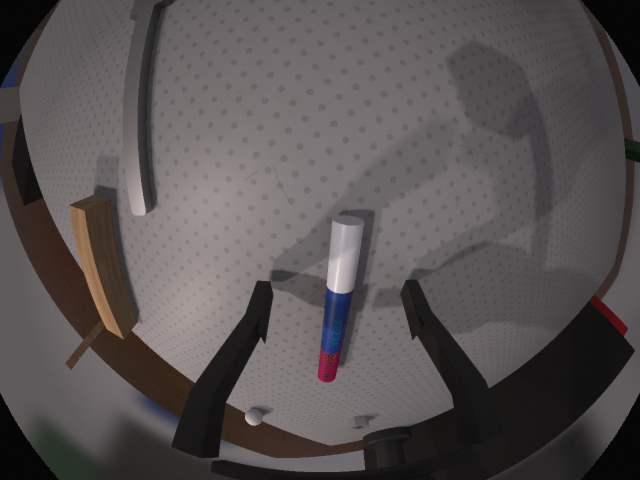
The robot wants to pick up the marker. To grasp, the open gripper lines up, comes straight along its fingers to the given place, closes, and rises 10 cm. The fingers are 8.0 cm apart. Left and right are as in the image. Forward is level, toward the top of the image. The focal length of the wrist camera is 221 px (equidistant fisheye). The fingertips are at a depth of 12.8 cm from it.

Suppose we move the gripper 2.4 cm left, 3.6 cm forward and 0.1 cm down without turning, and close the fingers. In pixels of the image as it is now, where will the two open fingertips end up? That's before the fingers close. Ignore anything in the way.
(224, 232) and (371, 232)

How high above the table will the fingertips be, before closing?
0.8 cm

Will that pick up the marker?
Yes
